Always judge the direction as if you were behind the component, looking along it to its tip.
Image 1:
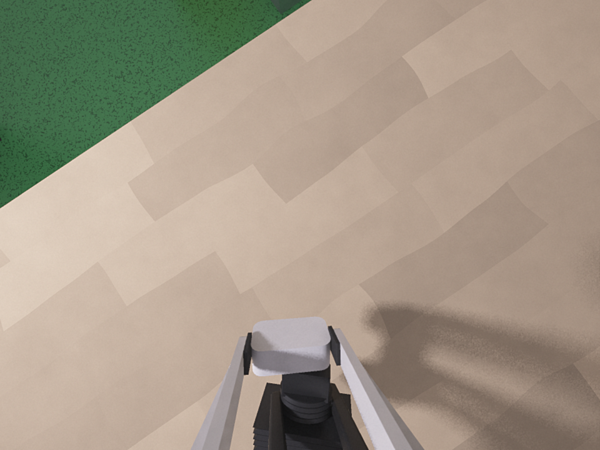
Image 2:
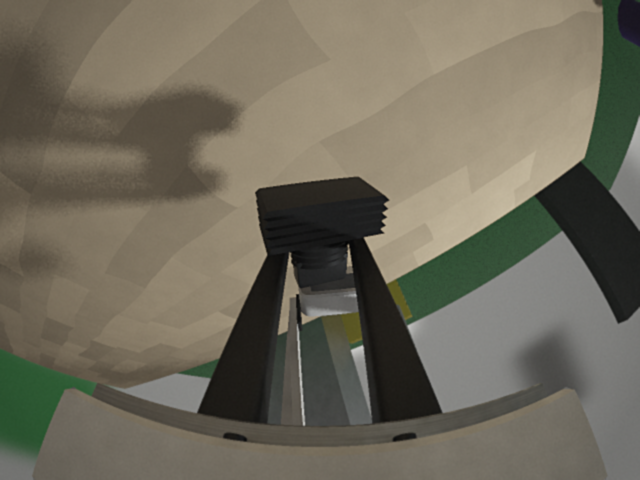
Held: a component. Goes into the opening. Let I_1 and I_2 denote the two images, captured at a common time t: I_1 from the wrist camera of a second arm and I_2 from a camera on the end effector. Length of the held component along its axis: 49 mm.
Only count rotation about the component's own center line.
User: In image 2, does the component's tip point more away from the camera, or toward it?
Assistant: away

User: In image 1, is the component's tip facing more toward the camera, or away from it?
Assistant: toward

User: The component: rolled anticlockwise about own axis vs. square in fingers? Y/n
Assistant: yes
